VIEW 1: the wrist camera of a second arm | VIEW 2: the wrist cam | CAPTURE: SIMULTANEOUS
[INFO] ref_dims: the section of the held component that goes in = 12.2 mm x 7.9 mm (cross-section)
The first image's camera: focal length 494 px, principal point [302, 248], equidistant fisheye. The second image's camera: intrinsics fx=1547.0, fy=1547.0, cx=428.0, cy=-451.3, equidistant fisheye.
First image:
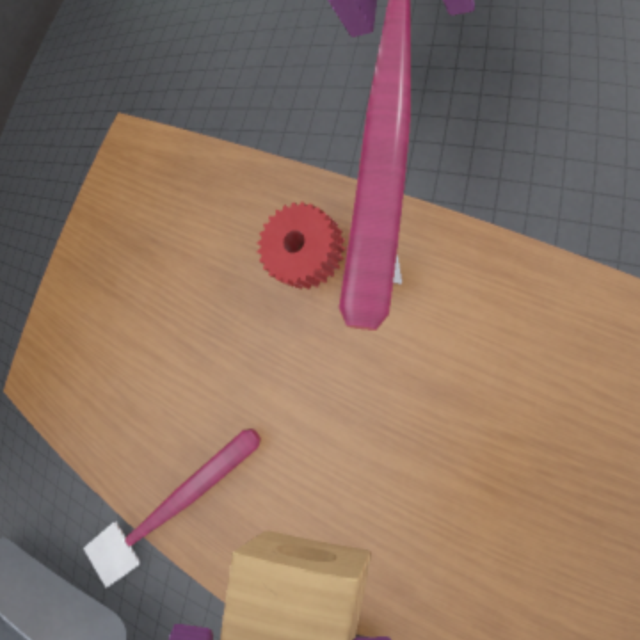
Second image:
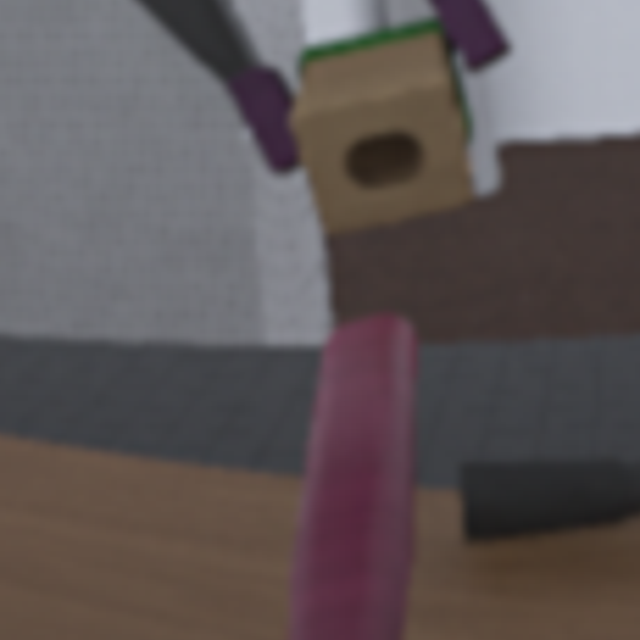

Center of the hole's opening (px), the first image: [306, 552]
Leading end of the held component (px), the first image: [361, 327]
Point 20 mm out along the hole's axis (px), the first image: [320, 467]
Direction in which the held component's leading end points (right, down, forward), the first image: [-0.17, 0.95, -0.28]
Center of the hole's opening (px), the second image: [384, 160]
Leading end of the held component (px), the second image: [371, 333]
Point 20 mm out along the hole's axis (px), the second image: [383, 198]
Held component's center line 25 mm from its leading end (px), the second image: [364, 417]
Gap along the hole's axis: 53 mm
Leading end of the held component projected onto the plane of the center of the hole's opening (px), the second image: [375, 208]
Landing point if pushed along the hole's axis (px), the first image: [329, 546]

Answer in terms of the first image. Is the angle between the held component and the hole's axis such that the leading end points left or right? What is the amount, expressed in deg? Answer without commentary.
1.3 deg left

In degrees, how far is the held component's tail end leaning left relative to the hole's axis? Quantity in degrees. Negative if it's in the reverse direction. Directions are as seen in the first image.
-1.3

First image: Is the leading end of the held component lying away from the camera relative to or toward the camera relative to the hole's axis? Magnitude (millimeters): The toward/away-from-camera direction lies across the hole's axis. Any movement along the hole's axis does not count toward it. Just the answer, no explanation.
7 mm away

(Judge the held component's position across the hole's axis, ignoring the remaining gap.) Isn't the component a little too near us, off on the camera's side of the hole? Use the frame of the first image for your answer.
No
